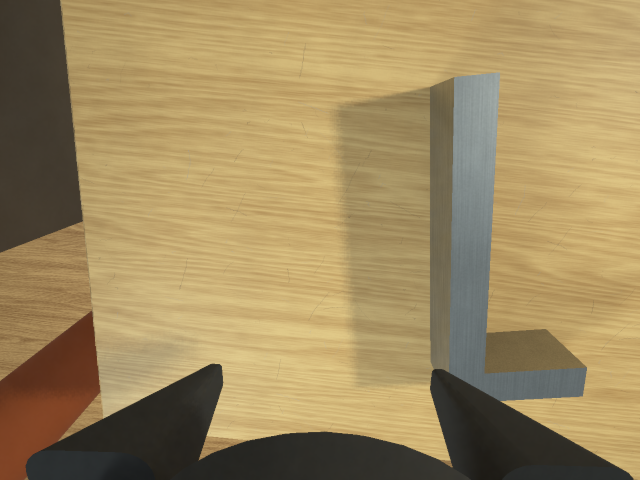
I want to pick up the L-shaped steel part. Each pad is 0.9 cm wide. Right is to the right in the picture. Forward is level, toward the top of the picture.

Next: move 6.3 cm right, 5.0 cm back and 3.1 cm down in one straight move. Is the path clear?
Yes

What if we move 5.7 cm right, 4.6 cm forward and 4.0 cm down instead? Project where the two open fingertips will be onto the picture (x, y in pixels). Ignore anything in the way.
[385, 211] and [561, 214]

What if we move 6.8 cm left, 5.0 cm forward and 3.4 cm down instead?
[60, 202] and [237, 205]

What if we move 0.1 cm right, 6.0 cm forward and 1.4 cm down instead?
[221, 185] and [439, 187]

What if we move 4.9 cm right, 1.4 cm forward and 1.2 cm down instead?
[368, 321] and [568, 325]
